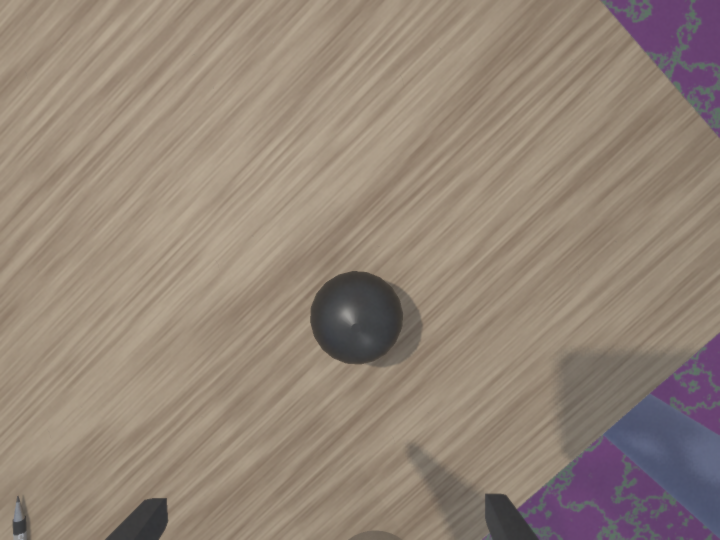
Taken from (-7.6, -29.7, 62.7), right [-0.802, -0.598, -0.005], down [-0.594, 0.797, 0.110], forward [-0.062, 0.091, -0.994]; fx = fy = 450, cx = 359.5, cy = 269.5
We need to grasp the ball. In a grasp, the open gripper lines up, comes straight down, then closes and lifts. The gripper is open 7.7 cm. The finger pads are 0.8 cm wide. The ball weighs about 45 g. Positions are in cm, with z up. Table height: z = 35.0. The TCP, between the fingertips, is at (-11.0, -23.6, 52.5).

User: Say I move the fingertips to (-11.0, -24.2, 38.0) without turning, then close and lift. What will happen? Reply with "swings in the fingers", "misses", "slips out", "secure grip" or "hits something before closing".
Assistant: secure grip

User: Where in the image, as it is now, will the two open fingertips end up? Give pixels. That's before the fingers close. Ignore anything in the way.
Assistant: (284, 336) and (421, 334)

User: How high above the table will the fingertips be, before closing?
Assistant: 3.0 cm
